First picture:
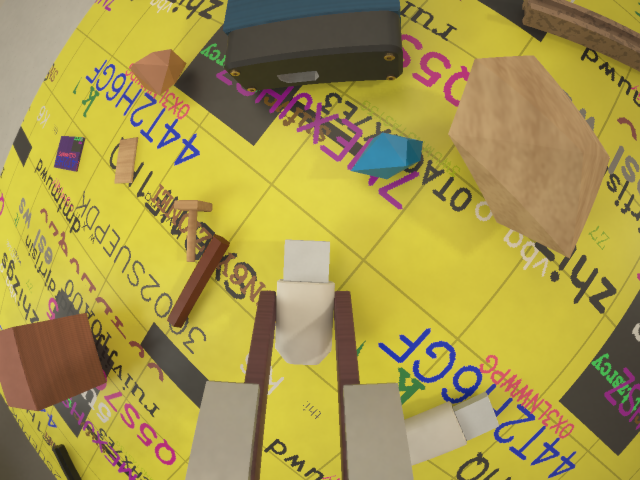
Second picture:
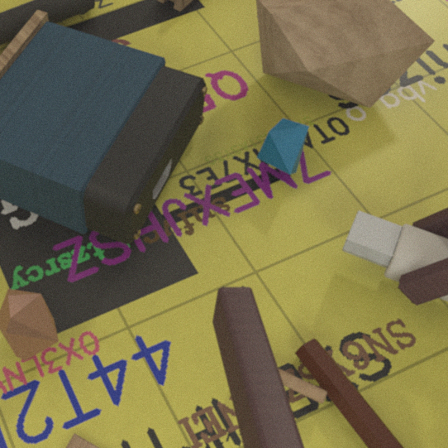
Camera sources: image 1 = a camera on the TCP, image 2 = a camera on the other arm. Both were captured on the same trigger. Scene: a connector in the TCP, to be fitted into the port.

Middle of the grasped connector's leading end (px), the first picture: [307, 240]
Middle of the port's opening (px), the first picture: [298, 77]
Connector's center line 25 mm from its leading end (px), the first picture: [305, 302]
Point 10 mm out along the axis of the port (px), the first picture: [298, 97]
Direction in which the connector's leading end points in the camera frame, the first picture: [0.04, -1.00, 0.02]
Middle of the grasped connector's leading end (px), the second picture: [349, 232]
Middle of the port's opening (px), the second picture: [162, 180]
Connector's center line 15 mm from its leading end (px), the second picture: [390, 248]
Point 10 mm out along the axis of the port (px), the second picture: [185, 189]
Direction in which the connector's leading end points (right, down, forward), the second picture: [-0.86, -0.35, 0.37]
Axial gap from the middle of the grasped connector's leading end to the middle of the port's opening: 72.9 mm
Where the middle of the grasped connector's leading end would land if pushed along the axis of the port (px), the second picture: [168, 166]
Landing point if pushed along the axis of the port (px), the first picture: [311, 73]
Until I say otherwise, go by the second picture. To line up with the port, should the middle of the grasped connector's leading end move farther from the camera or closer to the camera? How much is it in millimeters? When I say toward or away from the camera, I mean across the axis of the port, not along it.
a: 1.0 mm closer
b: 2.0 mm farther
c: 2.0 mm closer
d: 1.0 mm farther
c
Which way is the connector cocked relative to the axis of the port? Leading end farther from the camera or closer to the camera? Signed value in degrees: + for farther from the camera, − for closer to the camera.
2
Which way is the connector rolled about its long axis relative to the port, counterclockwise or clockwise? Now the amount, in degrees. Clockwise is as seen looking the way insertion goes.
13° clockwise
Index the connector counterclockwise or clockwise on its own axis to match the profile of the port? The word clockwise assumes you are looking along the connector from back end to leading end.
Counterclockwise
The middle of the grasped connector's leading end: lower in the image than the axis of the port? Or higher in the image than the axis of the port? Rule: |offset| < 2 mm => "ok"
Higher
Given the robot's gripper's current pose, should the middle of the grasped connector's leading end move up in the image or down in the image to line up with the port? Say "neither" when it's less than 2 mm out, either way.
Down
